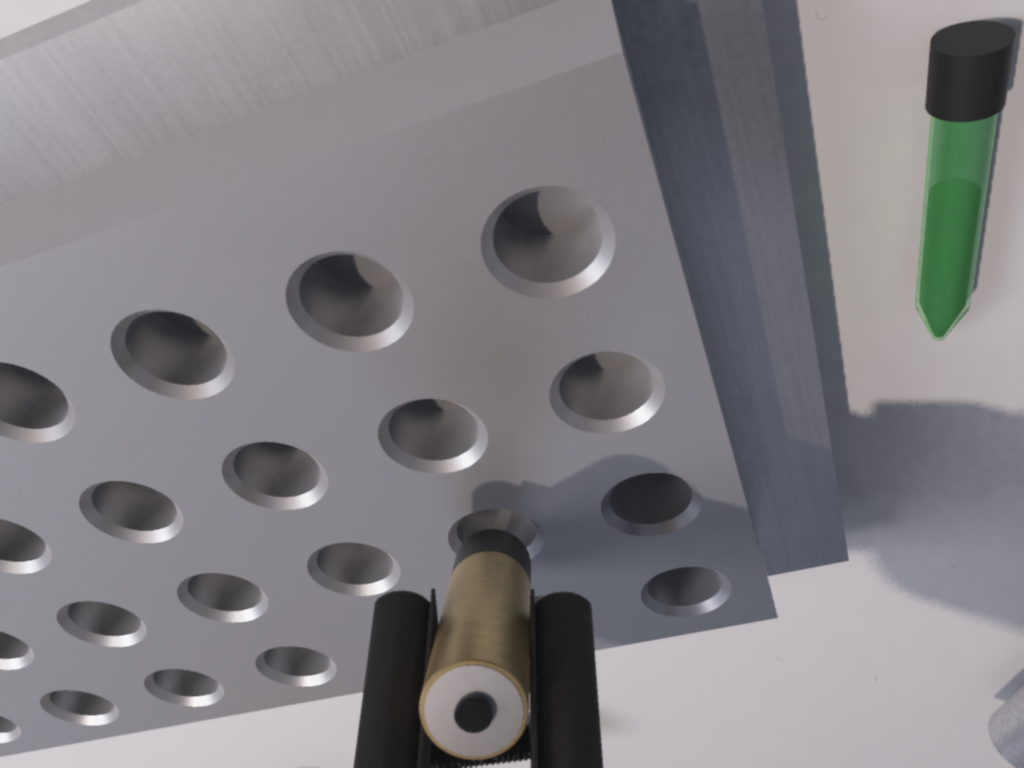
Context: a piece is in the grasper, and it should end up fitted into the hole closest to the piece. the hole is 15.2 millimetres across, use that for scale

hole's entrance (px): [496, 539]
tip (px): [493, 564]
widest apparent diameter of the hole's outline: 80 px
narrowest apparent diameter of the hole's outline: 48 px
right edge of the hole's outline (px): [536, 540]
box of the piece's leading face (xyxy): [455, 528, 531, 600]
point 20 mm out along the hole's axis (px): [494, 633]
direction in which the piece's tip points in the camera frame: [0.03, -0.17, 0.98]
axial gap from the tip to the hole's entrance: 5.3 mm
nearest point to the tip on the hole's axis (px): [495, 562]
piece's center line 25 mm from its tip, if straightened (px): [490, 691]
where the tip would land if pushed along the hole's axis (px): [493, 541]

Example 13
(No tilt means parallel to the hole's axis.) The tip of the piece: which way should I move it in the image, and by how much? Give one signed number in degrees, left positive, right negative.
2.4°

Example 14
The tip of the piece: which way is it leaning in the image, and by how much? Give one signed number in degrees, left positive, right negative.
-2.4°

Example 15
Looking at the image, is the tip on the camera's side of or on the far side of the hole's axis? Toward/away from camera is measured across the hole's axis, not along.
far side

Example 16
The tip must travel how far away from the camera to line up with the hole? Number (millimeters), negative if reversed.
-0.7

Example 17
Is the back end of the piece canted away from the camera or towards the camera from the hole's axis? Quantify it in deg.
33.5° towards

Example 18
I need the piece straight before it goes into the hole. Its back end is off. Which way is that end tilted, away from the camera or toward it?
Toward the camera.
